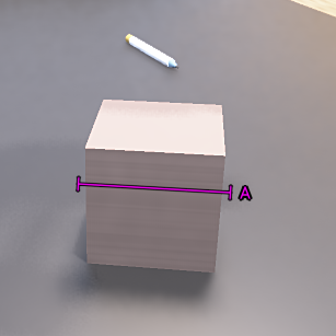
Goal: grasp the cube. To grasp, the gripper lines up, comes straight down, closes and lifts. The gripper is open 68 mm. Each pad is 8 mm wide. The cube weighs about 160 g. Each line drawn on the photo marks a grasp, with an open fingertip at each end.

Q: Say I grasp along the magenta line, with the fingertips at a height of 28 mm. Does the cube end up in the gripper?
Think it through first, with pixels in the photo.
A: Open fingertips: (78, 183) and (230, 192)
Way in: clear.
The fingers overlap it by 28 mm from their tips.
Width at the pads: 55 mm
Once gripped, the pads press on it head-on.
Weight: about 160 g
Center of mass: (156, 181), 7 mm horizontally from the middle of where it's gripped
The pads can hold that.
Answer: Yes
